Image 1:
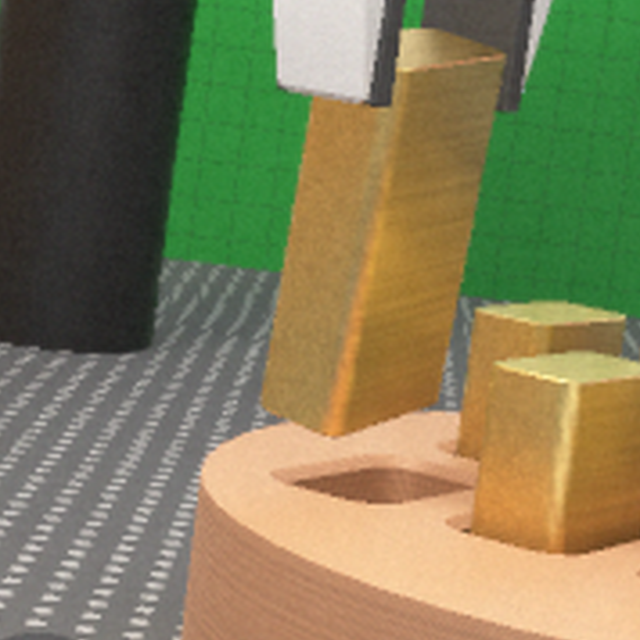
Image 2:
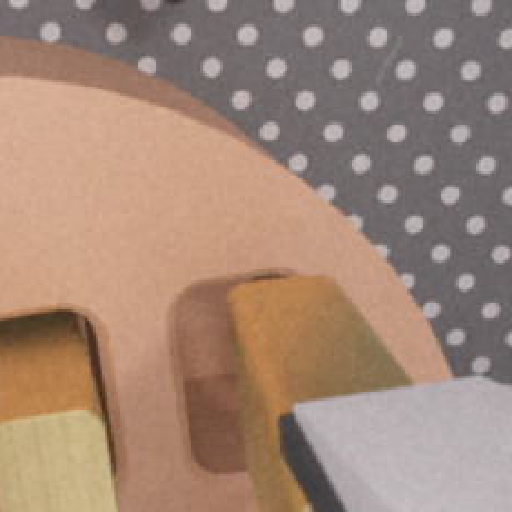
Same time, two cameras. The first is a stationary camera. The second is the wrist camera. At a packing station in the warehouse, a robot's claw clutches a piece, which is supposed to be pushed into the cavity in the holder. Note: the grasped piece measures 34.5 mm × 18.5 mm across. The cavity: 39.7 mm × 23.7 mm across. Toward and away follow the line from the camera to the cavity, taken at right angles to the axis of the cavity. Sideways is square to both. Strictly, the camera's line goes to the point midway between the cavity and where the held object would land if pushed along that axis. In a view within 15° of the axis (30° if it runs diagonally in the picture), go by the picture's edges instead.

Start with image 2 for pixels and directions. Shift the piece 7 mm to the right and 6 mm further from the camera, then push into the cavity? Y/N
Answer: No. That move goes the wrong way. Swing the piece's back end 5° to the right and 10° further from the camera, pivoting on its tip. Shift the piece 7 mm to the left and 6 mm further from the camera. Then push it straight in.
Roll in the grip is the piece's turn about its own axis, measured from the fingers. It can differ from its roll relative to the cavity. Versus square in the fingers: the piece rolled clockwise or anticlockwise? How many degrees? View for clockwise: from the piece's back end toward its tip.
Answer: anticlockwise, 1°
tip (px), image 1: (350, 403)
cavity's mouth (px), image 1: (382, 478)
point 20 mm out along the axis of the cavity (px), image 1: (396, 372)
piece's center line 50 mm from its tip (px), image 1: (398, 142)
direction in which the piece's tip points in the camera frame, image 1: [-0.19, 0.93, 0.31]
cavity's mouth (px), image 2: (250, 382)
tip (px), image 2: (292, 377)
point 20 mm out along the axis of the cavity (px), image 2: (286, 443)
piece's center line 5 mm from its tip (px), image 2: (298, 389)
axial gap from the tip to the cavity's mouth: 14 mm
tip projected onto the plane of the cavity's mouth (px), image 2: (266, 340)
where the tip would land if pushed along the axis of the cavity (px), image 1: (340, 478)
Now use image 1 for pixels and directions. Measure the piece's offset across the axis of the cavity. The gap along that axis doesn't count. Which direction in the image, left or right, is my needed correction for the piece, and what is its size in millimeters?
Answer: Right, 8 mm
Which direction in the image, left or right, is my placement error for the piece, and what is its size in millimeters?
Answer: Left, 8 mm
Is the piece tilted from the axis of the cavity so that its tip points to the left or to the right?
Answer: left
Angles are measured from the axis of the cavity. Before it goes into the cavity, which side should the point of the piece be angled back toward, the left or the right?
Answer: It should be angled back toward the right.
